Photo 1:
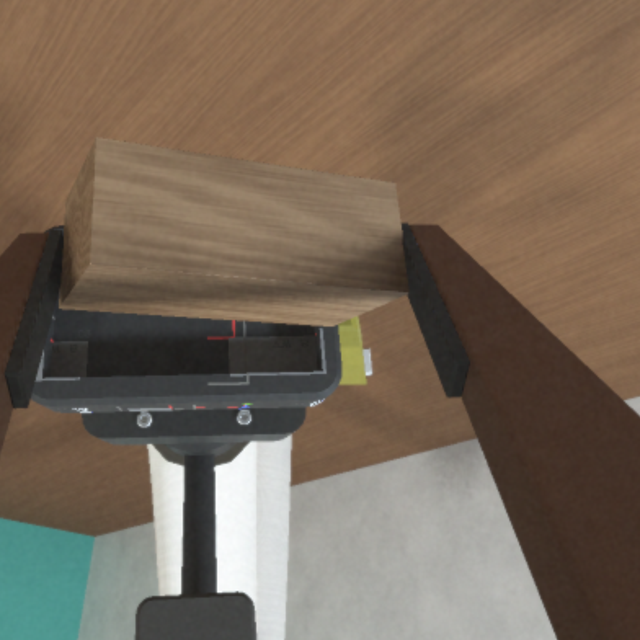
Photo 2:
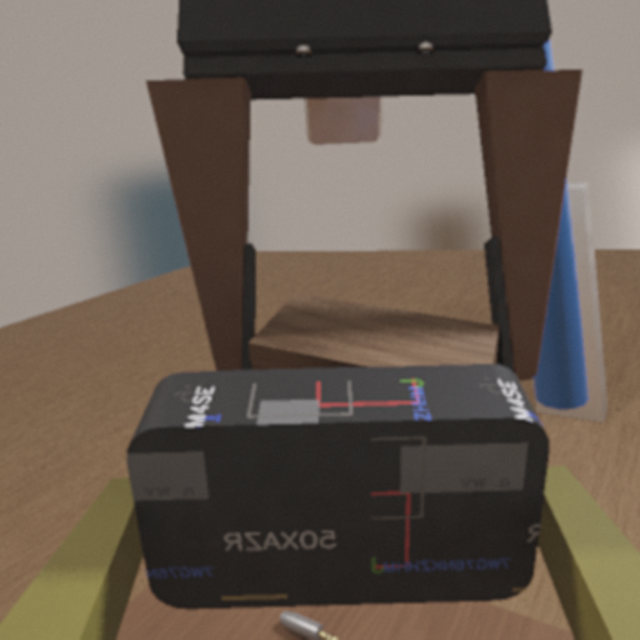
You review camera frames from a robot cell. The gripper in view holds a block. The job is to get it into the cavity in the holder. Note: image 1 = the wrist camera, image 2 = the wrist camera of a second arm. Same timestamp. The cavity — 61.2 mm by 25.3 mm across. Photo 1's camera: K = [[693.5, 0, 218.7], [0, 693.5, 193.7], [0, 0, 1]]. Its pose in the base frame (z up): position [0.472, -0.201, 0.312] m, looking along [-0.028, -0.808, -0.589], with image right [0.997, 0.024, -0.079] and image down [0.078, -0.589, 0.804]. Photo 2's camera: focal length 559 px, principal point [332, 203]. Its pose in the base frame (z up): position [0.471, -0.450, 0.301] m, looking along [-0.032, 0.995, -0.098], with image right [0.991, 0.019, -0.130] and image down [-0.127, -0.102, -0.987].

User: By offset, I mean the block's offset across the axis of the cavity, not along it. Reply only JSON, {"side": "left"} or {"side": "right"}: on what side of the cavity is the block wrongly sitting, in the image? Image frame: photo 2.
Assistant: {"side": "right"}

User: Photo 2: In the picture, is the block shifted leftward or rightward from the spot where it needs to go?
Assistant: It's shifted rightward.

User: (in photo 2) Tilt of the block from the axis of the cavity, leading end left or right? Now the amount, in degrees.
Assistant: 21° left

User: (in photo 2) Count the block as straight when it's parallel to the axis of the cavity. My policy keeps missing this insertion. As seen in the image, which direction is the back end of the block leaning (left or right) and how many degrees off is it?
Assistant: Right, 21 degrees

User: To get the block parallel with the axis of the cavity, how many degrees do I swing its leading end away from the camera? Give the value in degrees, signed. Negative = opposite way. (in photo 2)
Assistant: +1

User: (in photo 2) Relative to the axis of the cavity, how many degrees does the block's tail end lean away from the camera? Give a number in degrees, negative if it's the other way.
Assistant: +1

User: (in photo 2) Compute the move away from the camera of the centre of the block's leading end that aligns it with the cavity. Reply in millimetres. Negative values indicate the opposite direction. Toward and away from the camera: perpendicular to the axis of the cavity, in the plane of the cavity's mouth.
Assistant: -6

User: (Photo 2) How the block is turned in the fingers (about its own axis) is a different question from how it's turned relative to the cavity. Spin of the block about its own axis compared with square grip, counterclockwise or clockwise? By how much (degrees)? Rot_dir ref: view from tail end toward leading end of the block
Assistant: 0°
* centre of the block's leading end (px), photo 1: [204, 266]
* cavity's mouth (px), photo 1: [182, 317]
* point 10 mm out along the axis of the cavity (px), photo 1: [180, 306]
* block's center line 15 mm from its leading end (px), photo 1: [232, 242]
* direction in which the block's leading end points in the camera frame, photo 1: [-0.37, 0.38, 0.85]
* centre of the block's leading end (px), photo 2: [359, 403]
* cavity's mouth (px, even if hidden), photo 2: [338, 442]
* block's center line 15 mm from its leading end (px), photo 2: [377, 367]
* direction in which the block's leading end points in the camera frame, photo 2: [-0.35, 0.30, -0.89]
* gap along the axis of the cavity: 19 mm
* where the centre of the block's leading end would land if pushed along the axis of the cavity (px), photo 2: [364, 465]
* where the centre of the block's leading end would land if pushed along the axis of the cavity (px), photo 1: [205, 290]

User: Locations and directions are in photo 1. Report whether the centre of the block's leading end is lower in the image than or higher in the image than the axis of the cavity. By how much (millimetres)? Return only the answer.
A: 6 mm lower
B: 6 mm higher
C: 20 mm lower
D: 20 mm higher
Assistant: B
